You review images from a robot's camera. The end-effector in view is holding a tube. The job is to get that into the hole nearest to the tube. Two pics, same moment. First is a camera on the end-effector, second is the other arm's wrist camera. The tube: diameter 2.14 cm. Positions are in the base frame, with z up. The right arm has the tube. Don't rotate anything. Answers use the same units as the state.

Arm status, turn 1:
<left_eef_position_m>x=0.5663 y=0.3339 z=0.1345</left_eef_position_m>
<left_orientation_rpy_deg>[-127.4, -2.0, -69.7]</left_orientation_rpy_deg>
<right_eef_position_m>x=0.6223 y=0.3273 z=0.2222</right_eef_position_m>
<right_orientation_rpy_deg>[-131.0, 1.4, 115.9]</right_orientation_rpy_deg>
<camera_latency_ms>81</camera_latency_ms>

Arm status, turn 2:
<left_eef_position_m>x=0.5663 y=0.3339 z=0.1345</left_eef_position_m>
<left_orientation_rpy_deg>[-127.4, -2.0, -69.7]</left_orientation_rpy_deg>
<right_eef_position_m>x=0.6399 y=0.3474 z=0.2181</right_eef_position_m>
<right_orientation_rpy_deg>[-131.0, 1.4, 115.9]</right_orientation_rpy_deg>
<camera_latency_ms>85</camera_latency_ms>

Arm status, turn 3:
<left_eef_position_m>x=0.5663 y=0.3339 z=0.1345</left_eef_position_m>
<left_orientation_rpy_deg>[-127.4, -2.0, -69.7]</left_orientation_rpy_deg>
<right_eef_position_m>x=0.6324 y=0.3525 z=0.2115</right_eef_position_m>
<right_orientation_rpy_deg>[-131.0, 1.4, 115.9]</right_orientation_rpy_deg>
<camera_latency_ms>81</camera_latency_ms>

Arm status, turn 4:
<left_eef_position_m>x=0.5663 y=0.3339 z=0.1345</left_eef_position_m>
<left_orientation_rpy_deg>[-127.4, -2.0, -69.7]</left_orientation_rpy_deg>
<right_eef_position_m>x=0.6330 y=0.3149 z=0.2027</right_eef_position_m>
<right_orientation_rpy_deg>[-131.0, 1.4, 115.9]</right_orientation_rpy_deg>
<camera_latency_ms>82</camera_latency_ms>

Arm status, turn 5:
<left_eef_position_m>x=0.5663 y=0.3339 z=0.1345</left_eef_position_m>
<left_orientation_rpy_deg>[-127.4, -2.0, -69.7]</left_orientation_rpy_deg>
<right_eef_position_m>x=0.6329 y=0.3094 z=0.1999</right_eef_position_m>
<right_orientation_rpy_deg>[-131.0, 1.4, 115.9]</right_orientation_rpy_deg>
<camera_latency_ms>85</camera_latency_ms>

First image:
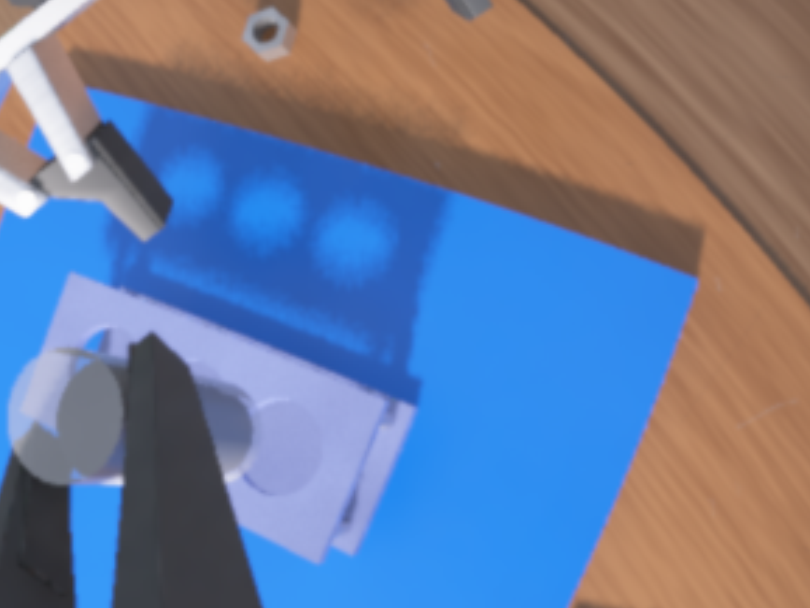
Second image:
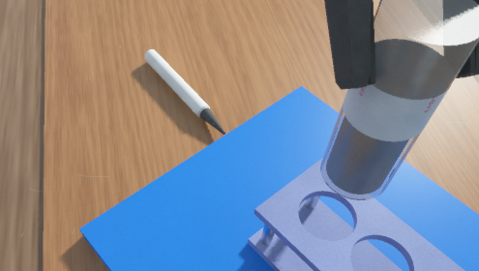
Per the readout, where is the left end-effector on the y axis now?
0.3339

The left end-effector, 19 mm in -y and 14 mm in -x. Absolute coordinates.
x=0.5523 y=0.3149 z=0.1345

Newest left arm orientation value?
[-127.4, -2.0, -69.7]
